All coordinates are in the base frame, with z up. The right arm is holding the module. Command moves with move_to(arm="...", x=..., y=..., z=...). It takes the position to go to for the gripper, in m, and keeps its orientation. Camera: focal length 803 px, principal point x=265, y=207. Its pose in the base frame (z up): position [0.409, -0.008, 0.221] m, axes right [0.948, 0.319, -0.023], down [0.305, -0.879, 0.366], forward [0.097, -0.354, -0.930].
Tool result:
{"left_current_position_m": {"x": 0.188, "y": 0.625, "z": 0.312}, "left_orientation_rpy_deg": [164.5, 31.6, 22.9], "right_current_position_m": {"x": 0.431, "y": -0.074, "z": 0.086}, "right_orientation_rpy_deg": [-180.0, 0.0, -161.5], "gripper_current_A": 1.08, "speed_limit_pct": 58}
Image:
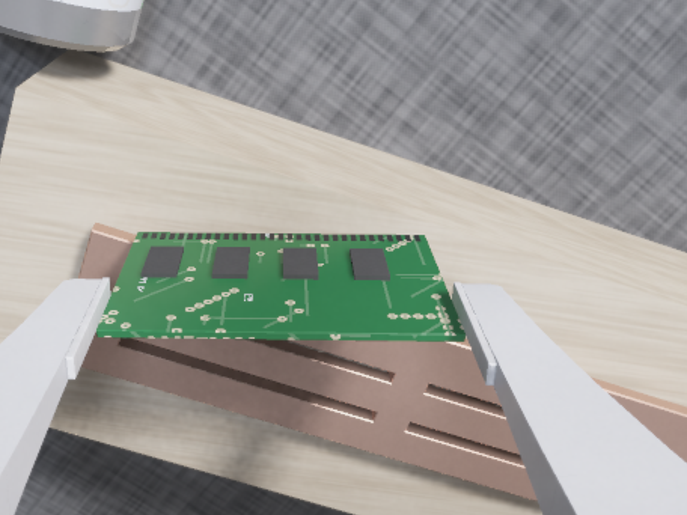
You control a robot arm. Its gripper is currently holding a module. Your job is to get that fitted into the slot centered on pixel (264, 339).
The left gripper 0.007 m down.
move_to(arm="left", x=0.188, y=0.625, z=0.305)
